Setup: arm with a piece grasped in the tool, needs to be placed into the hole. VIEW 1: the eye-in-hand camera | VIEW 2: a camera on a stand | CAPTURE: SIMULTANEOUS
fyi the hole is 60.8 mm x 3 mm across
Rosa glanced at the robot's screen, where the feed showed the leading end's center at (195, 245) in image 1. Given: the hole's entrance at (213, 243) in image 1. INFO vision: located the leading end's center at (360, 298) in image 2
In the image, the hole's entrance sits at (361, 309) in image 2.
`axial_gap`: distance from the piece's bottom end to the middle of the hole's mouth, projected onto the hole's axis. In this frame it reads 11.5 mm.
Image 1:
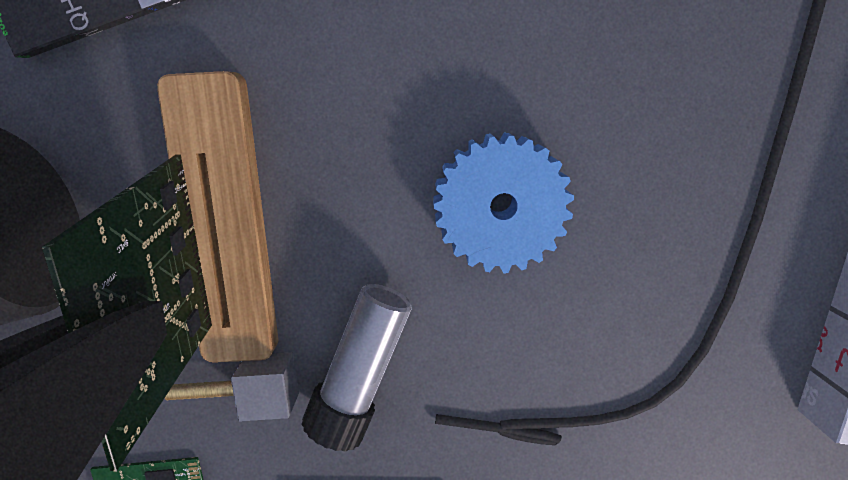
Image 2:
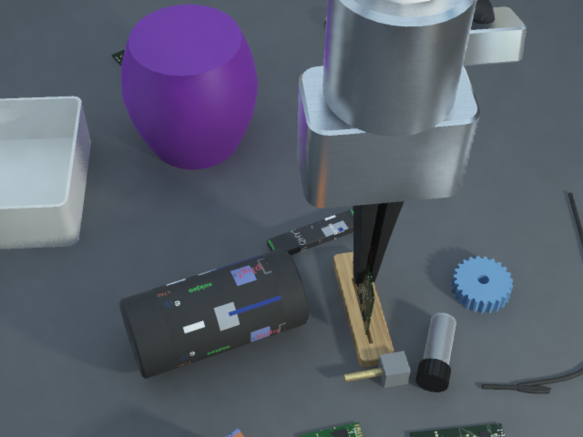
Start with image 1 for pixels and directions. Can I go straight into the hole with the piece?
No. Swing the piece's tail end 10.0 degrees up in the image, pivoting on its leading end. Turn it 2.9 degrees counterclockwise, as seen from its tail end. Shift the piece 2 mm right and 3 mm down in the image. Then push it straight in.
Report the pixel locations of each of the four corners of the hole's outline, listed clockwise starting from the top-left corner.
(196, 153), (205, 153), (230, 327), (222, 327)
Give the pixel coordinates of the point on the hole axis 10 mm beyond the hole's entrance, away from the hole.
(203, 252)
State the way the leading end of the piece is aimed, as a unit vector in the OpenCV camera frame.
[0.03, -0.42, 0.91]
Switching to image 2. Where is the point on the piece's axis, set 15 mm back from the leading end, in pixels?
(361, 289)
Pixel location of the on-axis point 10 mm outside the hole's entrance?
(362, 301)
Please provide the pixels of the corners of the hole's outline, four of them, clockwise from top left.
(351, 277), (354, 277), (373, 343), (369, 343)
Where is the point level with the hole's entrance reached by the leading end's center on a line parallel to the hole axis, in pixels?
(359, 306)
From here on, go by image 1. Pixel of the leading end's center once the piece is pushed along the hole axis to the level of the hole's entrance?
(208, 236)
